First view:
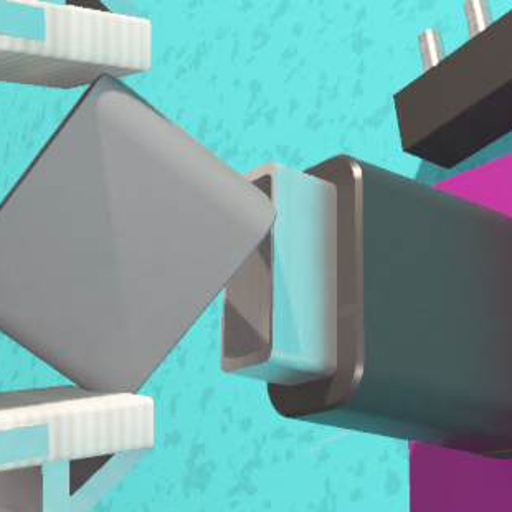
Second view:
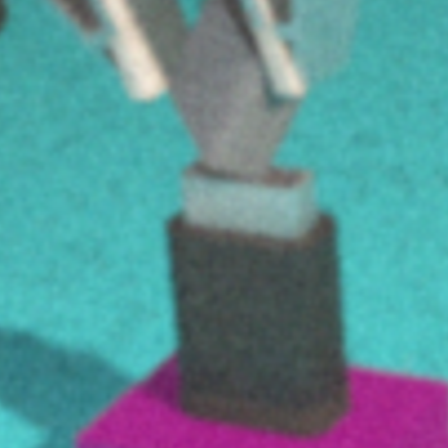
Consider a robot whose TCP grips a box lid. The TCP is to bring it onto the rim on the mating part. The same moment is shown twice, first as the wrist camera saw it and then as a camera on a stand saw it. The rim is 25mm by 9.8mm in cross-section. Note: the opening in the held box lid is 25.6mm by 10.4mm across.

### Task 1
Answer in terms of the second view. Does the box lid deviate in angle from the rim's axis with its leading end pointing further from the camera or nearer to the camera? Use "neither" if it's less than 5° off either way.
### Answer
Further

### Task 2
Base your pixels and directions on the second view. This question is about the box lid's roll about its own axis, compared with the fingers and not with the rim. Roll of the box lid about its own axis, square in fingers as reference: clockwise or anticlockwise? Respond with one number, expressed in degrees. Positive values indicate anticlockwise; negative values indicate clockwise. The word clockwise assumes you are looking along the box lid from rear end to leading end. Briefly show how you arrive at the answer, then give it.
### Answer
Across its leading end, its midline runs from x=183, y=124 to x=246, y=137
Square in the fingers, that would run from x=188, y=131 to x=241, y=130
So it's rolled about 19° clockwise
=> -19

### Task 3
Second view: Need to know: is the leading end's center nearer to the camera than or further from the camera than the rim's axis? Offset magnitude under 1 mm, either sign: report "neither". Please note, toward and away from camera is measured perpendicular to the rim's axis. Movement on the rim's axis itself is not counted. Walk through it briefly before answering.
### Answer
The second view: leading end at x=215, y=131, rim at x=247, y=173
The first view: leading end at x=192, y=302, rim at x=247, y=266
Let g be the gap along the axis, d the offset away from the second view's camera, and s the offset to the right in the second view
s ≈ -5.4 mm
In the second view it looks 8.4 mm out along the axis: 0.92 g + 0.39 d = 8.4
In the first view it looks 5.7 mm across the axis (down is positive): 0.81 d - 0.59 s = 5.7
Solving: g = 7.8 mm, d = 3.1 mm
=> Further

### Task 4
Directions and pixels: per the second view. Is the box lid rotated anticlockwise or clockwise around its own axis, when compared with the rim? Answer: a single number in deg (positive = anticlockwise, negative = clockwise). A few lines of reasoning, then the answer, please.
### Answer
Across its leading end, its midline runs from x=183, y=124 to x=246, y=137
Matched to the rim, that would run from x=198, y=140 to x=231, y=122
So it's rolled about 41° clockwise
=> -41
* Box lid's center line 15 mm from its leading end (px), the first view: x=86, y=224
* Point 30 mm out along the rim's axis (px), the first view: x=21, y=203
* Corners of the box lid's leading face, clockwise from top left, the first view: x=265, y=191, x=282, y=217, x=114, y=421, x=115, y=375
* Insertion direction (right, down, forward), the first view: [0.82, 0.21, 0.53]
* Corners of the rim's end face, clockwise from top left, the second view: x=177, y=174, x=201, y=155, x=317, y=171, x=293, y=191
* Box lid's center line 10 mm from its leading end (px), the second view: x=235, y=87
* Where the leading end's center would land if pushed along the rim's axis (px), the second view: x=218, y=169
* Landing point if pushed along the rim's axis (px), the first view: x=246, y=315
